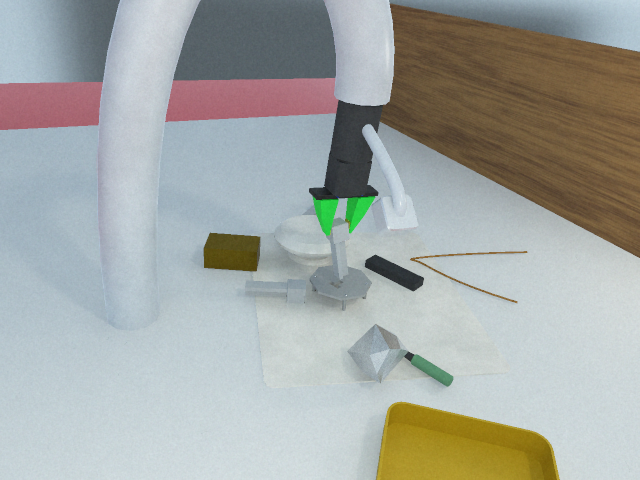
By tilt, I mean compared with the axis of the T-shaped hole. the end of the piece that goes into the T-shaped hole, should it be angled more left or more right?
left
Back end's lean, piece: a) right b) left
b
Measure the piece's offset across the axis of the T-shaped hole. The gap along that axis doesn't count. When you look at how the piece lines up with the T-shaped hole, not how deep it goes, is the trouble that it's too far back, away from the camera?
Yes
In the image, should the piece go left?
Yes
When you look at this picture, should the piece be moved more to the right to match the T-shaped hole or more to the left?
left
